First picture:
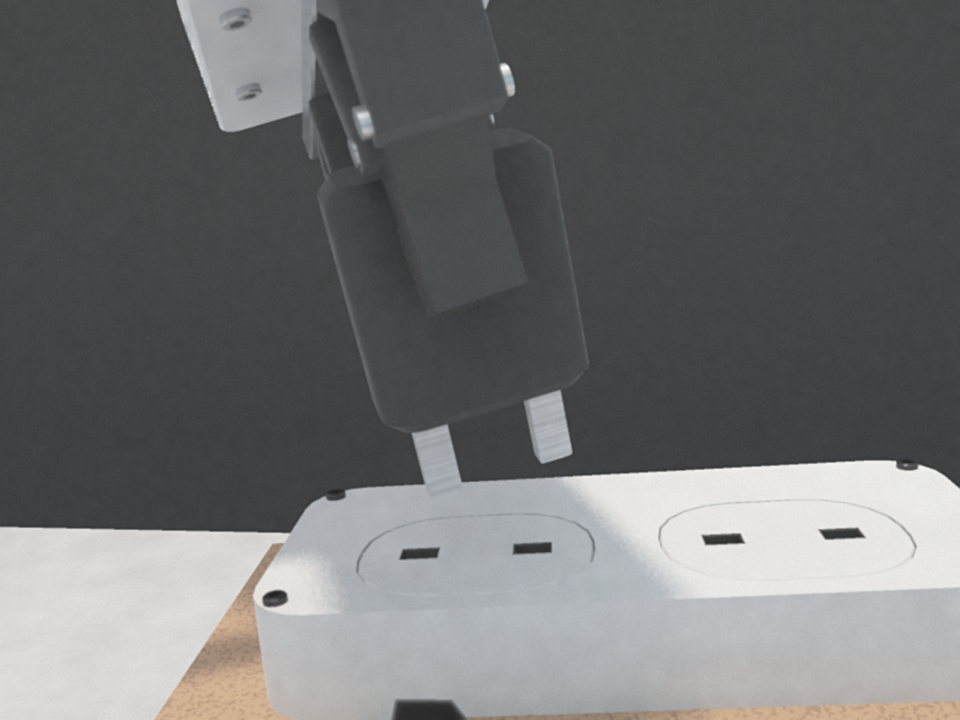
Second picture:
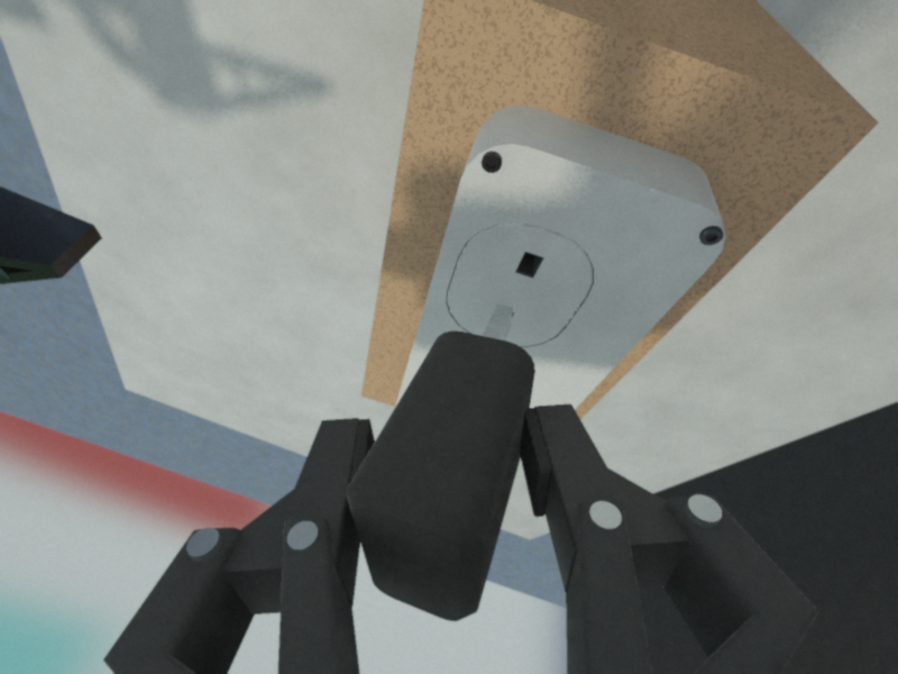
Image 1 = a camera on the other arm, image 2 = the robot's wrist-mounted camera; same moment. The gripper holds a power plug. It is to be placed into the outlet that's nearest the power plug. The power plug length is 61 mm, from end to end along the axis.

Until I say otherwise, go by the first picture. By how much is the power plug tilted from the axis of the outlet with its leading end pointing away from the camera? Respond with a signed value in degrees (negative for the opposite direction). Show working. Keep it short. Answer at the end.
If it were straight, the power plug would be seen about 71° from end-on
It's seen about 61° from end-on
Its back end leans 71 - 61 = 10° nearer to the camera, so its leading end points further from the camera
Final answer: 10
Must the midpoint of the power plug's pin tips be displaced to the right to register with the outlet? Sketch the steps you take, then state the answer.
Leading end at (499, 472), outlet at (475, 550)
Gap along the axis ≈ 15.6 mm
Pushed straight in, it lands at (505, 549)
Its miss has a component of 30.2 px to the right
Scale that way ≈ 5.16 px/mm
Offset = 30.2 / 5.16 = 5.9 mm
Final answer: No
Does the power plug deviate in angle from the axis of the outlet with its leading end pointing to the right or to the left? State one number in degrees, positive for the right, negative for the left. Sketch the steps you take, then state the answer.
Leading end at (499, 472)
30 mm back along its center line: (467, 328)
If it were straight, that would be at (487, 318)
The difference has a component of 21.0 px to the left
At about 5.52 px/mm, that's 21.0 / 5.52 = 3.8 mm
Its back end leans asin(3.8 / 30) = 7° that way, so its leading end points to the right
Final answer: 7
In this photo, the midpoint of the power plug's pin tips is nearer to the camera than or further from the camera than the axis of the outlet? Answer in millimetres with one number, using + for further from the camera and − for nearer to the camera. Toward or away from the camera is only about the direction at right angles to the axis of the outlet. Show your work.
The first picture: leading end at (499, 472), outlet at (475, 550)
The second picture: leading end at (502, 347), outlet at (514, 293)
Let g be the gap along the axis, d the offset away from the first picture's camera, and s the offset to the right in the first picture
s ≈ 5.8 mm
In the first picture it looks 14.1 mm out along the axis: 0.92 g + 0.4 d - 0.01 s = 14.1
In the second picture it looks -1.2 mm across the axis (right is positive): 0.99 d - 0.15 s = -1.2
Solving: g = 15.5 mm, d = -0.3 mm
Final answer: -0.3
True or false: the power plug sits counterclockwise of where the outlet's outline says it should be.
True.
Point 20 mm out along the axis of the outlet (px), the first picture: (467, 452)
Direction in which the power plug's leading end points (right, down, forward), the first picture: [0.20, 0.90, 0.38]
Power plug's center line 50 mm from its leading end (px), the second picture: (434, 511)
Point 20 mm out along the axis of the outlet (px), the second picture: (506, 346)
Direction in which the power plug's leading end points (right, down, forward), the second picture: [0.35, -0.60, 0.72]
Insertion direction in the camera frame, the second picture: [0.21, -0.74, 0.64]
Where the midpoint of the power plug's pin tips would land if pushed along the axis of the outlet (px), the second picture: (508, 307)
